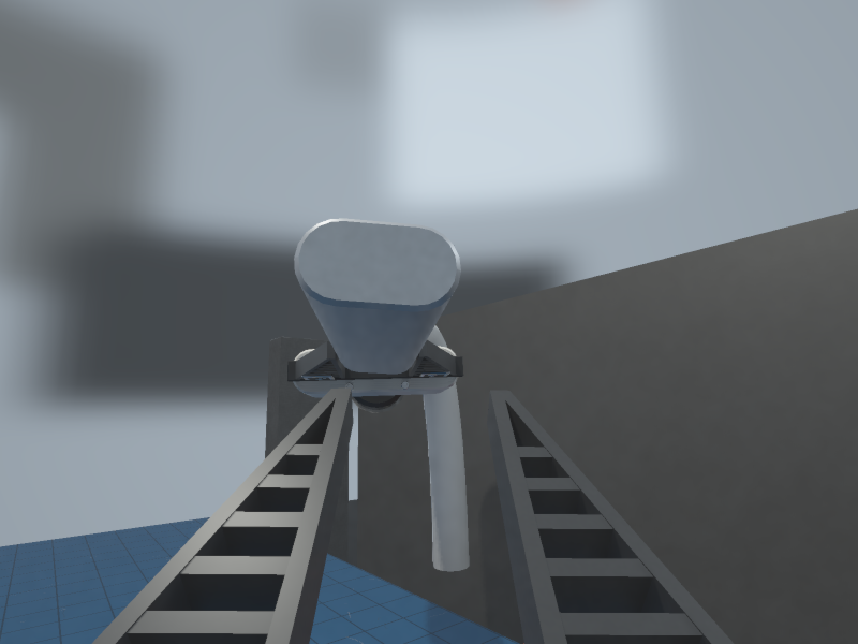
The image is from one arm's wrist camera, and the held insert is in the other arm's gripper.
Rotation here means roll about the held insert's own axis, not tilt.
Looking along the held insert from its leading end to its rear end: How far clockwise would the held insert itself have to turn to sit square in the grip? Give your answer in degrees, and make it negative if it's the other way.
-5
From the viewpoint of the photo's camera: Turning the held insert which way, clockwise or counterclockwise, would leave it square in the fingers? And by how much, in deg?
Counterclockwise, 5 degrees
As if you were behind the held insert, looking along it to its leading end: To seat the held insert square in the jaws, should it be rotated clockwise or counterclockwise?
Clockwise
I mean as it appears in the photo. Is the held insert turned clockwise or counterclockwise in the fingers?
Clockwise
